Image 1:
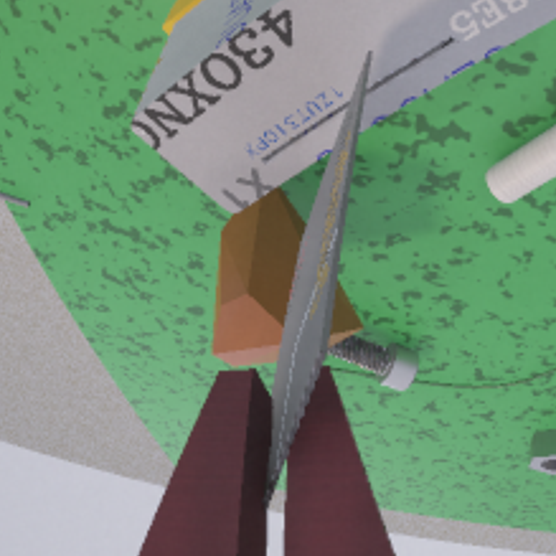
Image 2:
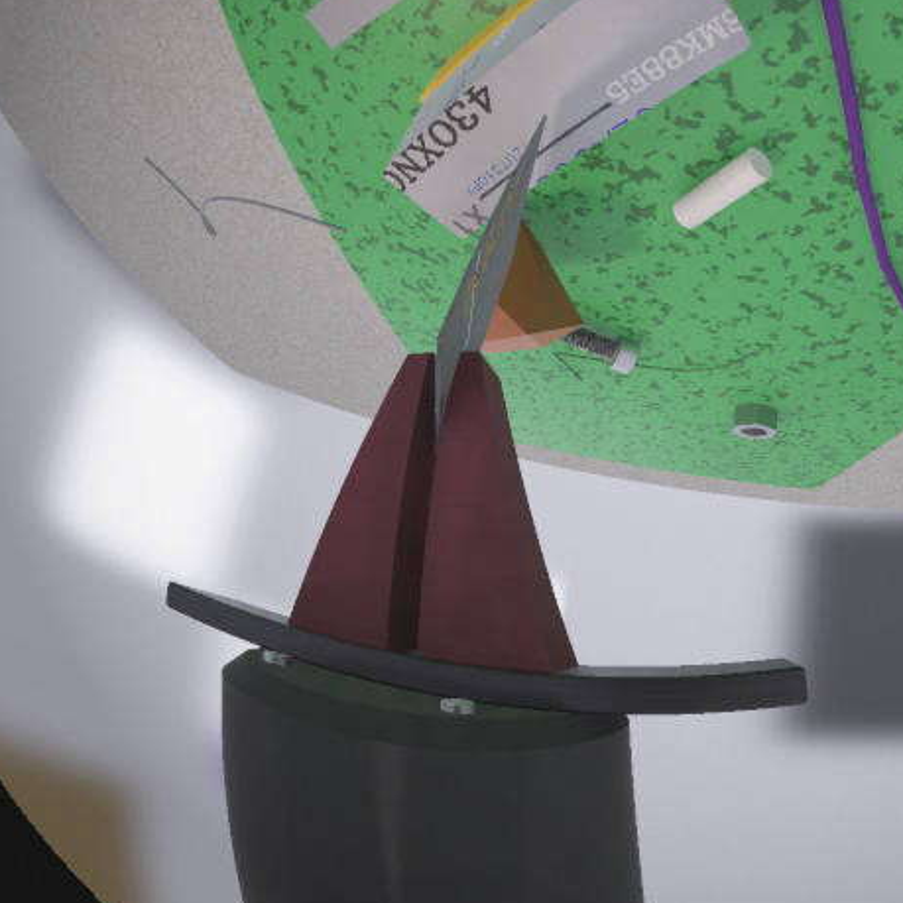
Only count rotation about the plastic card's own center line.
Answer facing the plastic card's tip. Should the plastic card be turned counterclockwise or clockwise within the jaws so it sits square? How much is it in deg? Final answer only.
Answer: clockwise, 24°
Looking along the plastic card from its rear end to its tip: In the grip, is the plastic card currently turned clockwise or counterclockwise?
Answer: clockwise
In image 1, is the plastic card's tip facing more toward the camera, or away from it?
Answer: away
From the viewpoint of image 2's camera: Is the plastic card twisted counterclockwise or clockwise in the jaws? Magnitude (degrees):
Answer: clockwise, 24°
